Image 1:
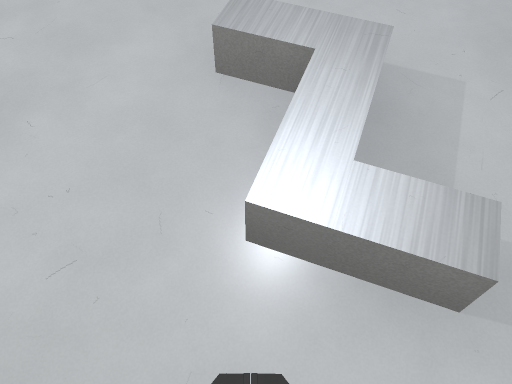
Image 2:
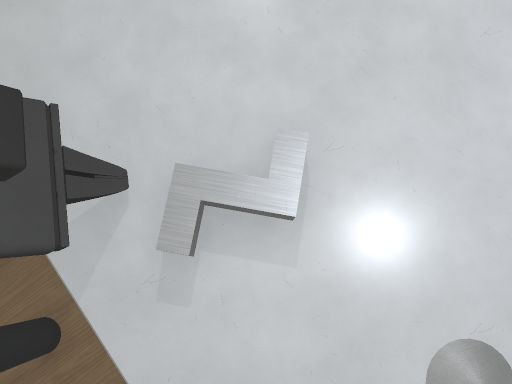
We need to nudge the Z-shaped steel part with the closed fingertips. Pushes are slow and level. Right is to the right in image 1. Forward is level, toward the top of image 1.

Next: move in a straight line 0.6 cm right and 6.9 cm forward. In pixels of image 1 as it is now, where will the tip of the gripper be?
(267, 176)

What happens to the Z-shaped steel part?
It slides, and turns clockwise by about 5° (seen from above).

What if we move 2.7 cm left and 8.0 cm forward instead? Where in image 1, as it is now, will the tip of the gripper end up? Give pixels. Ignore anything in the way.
(182, 151)
